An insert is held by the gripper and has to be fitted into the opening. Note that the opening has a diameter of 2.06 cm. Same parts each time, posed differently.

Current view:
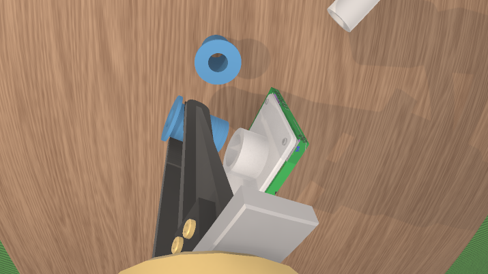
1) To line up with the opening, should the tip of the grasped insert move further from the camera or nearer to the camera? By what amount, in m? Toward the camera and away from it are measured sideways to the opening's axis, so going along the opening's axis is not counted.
Further, 0.0024 m
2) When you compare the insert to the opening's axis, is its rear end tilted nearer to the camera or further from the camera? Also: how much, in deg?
Nearer, 3°
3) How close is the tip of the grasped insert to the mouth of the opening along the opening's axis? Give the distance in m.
0.0104 m

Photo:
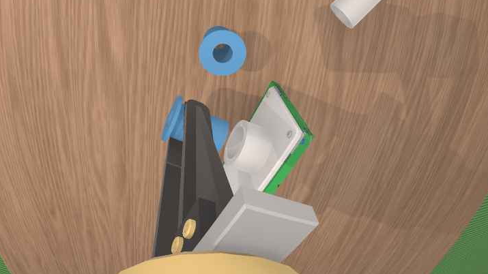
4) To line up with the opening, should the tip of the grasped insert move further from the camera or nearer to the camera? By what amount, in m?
0.0000 m
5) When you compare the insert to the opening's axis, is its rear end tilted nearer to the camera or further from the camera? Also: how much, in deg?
0°
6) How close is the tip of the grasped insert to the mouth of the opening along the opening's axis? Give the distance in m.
0.0095 m

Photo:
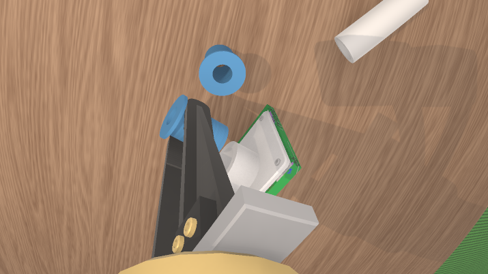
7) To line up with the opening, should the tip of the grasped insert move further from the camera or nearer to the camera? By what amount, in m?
Further, 0.0009 m
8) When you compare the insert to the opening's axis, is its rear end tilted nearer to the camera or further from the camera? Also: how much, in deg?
Nearer, 5°
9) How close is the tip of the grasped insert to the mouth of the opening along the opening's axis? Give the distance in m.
0.0098 m

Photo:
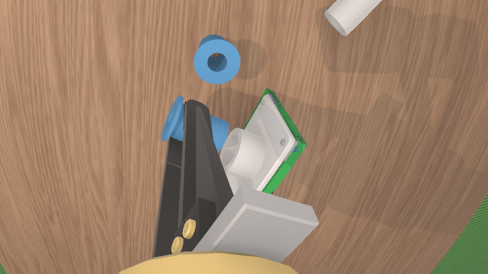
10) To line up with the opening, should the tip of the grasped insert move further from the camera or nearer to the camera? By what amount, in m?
Further, 0.0028 m
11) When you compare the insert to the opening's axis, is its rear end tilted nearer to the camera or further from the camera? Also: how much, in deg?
Nearer, 1°
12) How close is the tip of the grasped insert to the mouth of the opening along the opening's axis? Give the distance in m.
0.0091 m

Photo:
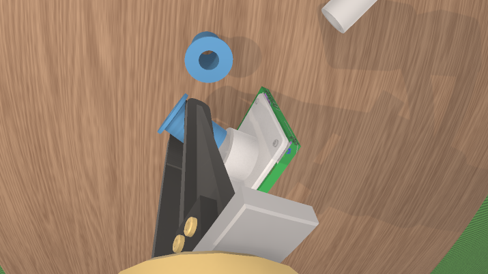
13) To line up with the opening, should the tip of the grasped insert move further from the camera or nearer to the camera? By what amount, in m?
Further, 0.0013 m
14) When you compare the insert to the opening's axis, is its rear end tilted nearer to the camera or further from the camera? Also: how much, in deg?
Further, 4°
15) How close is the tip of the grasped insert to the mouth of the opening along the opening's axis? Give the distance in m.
0.0049 m

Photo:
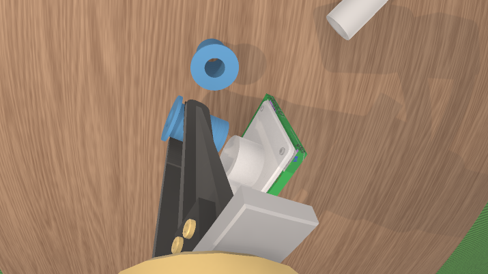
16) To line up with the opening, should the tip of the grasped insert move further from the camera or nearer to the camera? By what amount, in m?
Nearer, 0.0016 m
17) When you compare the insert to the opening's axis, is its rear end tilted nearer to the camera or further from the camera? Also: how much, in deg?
0°
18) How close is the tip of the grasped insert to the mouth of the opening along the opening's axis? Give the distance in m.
0.0079 m

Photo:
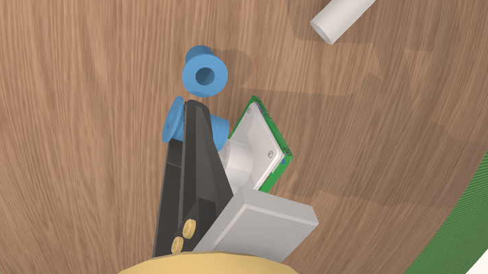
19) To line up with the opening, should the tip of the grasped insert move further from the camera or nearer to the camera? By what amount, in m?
Further, 0.0094 m
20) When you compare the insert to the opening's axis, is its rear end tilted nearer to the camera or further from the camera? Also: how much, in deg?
0°
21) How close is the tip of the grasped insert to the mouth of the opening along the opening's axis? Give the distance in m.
0.0073 m

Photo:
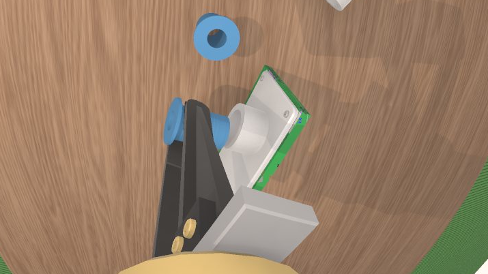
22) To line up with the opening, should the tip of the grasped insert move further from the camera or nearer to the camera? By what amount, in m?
Further, 0.0019 m
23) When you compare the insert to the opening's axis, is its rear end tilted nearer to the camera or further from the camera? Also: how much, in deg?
Nearer, 4°
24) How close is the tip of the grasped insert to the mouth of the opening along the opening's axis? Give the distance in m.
0.0058 m
